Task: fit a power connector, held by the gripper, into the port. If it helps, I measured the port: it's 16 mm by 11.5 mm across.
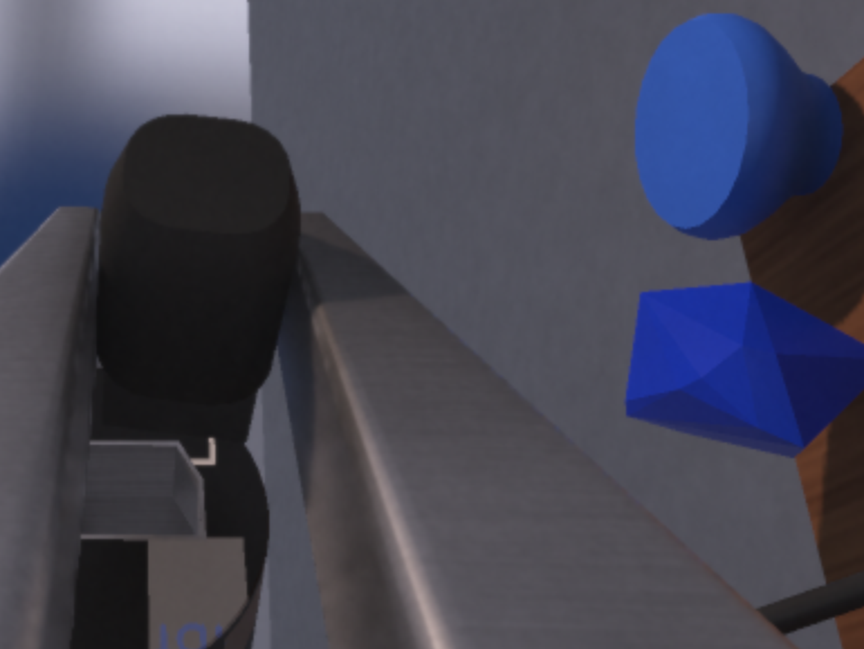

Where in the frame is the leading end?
[178, 388]
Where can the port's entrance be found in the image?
[129, 488]
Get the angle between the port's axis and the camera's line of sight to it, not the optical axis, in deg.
32
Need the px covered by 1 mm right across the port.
8.7
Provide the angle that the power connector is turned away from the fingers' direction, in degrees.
59
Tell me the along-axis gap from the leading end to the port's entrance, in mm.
14.2
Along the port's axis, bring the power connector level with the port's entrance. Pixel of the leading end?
[173, 460]
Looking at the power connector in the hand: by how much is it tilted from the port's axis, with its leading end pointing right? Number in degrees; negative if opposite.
-2
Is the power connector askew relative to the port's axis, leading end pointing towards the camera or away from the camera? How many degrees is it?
5° away
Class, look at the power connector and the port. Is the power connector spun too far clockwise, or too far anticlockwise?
clockwise
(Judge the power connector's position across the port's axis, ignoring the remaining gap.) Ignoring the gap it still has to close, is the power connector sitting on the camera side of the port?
No
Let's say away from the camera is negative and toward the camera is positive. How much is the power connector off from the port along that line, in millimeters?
-4.0 mm
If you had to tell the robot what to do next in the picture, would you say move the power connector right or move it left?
I'd say move it left.
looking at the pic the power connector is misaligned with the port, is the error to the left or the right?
to the right
